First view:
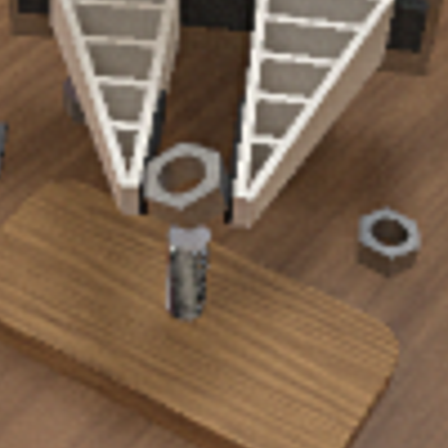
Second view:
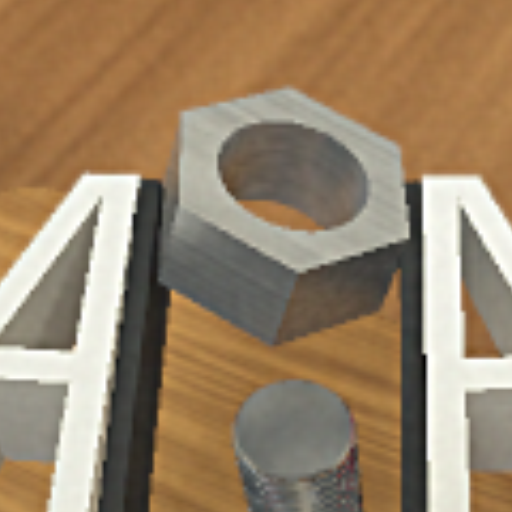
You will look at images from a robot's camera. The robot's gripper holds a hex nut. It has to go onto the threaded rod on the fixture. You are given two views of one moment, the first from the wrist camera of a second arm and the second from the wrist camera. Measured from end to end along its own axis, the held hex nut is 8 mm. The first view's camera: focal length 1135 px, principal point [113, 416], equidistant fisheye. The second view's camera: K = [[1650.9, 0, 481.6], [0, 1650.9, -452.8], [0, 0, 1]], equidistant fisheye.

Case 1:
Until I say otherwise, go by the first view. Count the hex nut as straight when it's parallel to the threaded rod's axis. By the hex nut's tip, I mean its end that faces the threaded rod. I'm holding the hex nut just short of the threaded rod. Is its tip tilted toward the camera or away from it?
Away from the camera.

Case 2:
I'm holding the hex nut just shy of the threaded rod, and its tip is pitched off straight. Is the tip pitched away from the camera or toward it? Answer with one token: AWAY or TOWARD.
AWAY

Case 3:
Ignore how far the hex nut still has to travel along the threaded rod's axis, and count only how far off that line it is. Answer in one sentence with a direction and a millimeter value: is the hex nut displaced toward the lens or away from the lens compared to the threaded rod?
It is displaced 5.3 mm toward the lens.

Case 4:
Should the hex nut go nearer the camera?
No

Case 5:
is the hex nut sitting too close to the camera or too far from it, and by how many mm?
too close to the camera, 5.3 mm

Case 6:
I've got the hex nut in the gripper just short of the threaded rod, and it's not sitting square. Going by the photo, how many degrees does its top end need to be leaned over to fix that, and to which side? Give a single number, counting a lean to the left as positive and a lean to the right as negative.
-16.9°
